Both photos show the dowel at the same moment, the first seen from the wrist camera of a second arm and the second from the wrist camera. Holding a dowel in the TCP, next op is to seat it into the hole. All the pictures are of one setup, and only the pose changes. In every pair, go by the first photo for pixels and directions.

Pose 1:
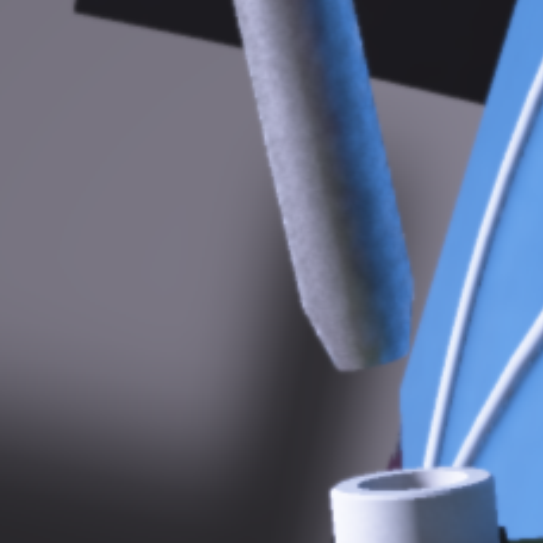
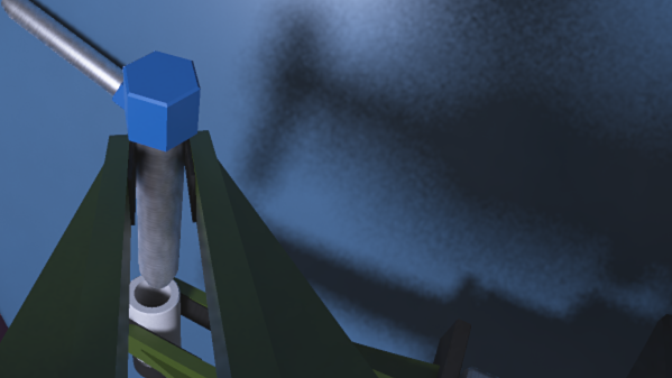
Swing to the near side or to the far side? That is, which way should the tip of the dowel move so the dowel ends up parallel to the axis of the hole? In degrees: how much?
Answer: near side, 7 degrees
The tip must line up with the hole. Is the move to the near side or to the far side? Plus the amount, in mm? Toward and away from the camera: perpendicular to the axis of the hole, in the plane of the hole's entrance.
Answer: far side, 4 mm
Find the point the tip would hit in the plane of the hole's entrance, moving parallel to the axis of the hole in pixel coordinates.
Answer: (384, 489)

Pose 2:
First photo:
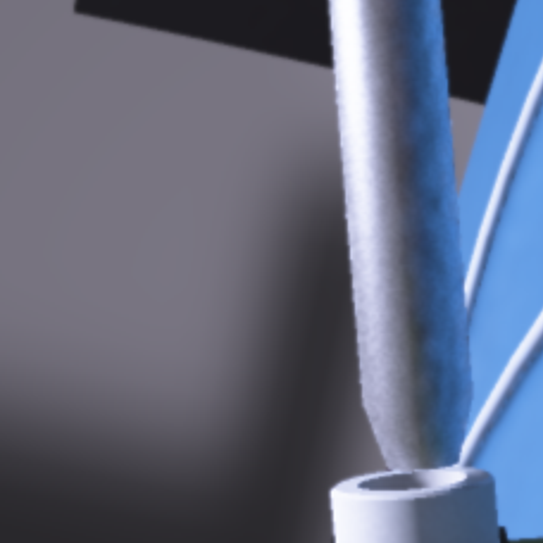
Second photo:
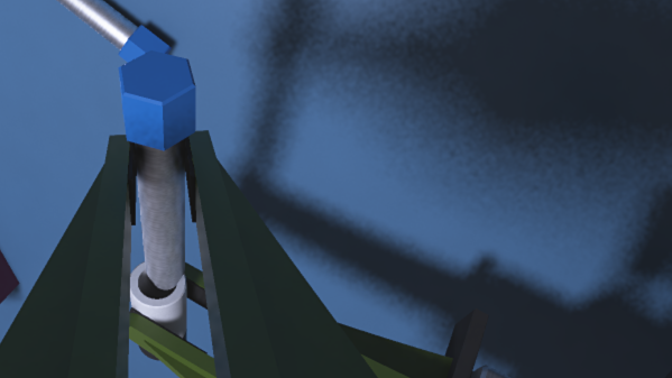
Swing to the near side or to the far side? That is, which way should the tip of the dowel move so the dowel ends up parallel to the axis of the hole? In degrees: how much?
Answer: 0 degrees
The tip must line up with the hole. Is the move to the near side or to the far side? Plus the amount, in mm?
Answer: far side, 2 mm
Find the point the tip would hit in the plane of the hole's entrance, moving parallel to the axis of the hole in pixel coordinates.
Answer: (425, 482)

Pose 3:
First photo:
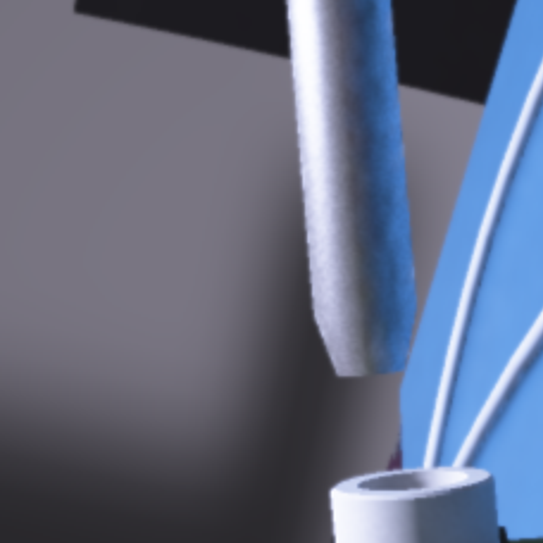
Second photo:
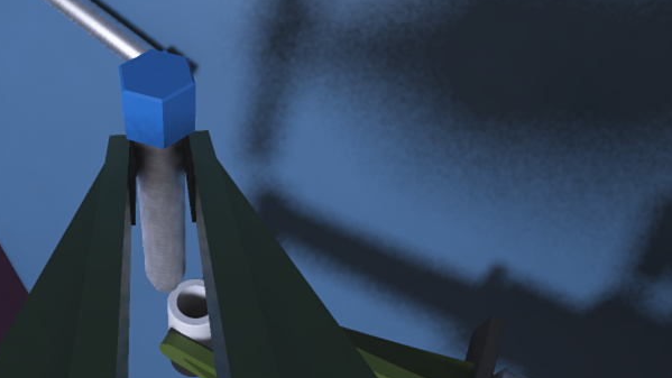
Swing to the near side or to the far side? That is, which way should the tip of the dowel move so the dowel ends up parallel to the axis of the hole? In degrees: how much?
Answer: 0 degrees
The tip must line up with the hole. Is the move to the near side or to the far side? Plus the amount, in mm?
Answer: near side, 8 mm
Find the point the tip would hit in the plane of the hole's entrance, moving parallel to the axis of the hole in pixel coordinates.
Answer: (380, 471)

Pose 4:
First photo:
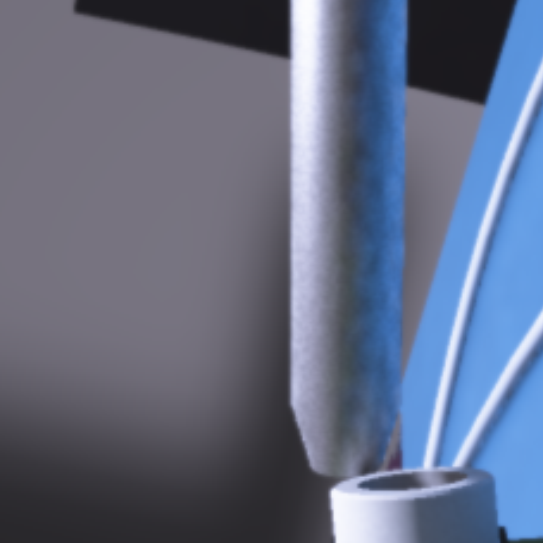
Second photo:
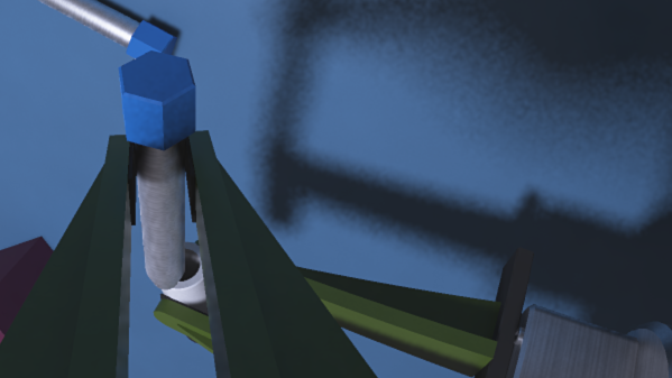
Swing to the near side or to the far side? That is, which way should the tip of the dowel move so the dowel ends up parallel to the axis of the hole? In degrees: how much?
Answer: near side, 11 degrees
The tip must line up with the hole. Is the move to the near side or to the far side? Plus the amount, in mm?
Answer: near side, 1 mm
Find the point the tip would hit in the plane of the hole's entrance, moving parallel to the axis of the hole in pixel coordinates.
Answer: (348, 484)
